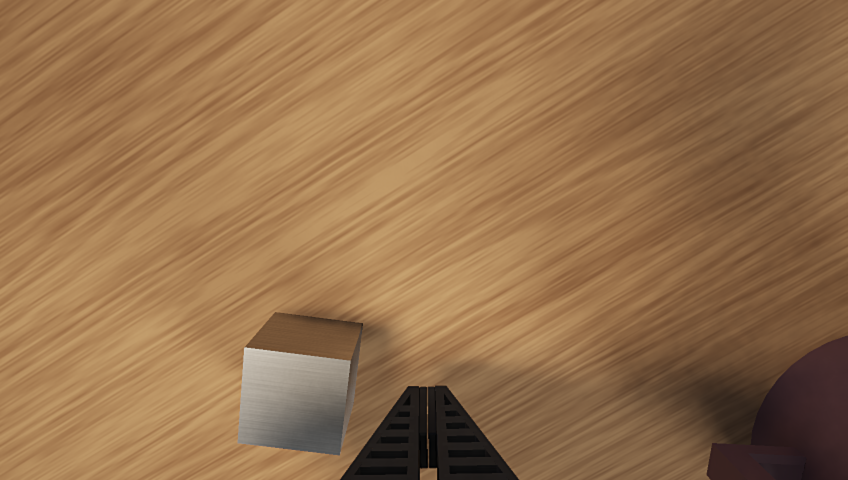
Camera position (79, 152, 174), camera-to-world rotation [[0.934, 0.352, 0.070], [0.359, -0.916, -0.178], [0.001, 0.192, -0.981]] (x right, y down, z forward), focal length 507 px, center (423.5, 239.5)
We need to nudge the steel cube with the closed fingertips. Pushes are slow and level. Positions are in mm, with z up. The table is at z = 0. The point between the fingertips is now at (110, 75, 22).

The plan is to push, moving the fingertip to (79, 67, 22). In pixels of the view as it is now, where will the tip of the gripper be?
(328, 390)

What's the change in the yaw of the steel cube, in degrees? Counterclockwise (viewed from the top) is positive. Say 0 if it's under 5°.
0

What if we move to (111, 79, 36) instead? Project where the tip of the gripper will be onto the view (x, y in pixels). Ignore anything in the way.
(434, 415)
